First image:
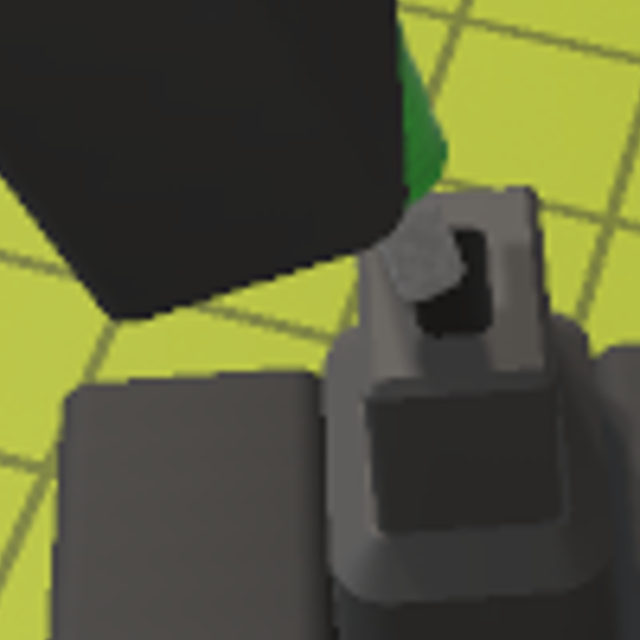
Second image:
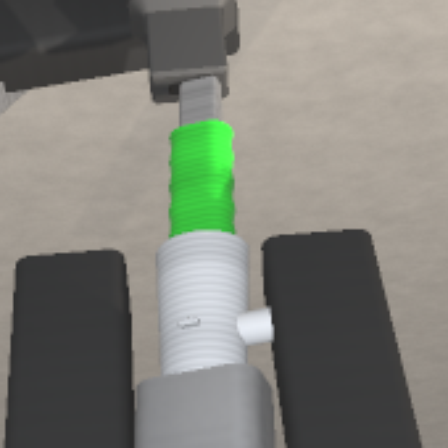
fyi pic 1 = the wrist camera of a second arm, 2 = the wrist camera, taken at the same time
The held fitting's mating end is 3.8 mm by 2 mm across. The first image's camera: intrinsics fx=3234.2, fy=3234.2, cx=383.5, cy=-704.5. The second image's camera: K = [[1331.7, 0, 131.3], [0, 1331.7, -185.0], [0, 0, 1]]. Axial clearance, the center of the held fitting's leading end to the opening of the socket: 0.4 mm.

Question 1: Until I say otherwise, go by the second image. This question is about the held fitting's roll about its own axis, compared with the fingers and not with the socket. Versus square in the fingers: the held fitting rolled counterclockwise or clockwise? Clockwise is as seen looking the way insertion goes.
Counterclockwise

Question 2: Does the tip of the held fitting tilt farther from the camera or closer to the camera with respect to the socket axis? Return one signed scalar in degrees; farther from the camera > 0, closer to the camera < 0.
11

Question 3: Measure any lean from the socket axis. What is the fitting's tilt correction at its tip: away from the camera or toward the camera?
The tip needs 11° toward the camera.

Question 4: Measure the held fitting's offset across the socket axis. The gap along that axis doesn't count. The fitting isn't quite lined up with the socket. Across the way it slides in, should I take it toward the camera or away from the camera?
away

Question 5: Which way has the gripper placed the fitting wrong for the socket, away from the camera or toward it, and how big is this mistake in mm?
Toward the camera, 1.0 mm.

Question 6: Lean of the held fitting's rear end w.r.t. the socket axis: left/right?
Left

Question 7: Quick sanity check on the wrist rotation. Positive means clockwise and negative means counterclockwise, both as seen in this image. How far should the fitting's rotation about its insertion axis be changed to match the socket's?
18°
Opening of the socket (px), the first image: (452, 281)
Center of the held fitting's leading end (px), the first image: (417, 247)
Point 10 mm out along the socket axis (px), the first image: (435, 51)
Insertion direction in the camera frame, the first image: [0.06, 0.82, 0.57]
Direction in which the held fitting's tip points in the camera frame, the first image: [0.24, 0.75, 0.62]
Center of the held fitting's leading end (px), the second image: (200, 85)
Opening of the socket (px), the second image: (189, 88)
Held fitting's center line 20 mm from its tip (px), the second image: (202, 275)
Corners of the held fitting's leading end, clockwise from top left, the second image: (178, 83), (215, 74), (223, 87), (185, 96)
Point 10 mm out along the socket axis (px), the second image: (198, 187)
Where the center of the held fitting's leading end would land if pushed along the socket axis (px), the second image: (200, 82)
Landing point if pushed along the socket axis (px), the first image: (417, 255)

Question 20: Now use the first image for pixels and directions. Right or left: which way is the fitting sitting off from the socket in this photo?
left
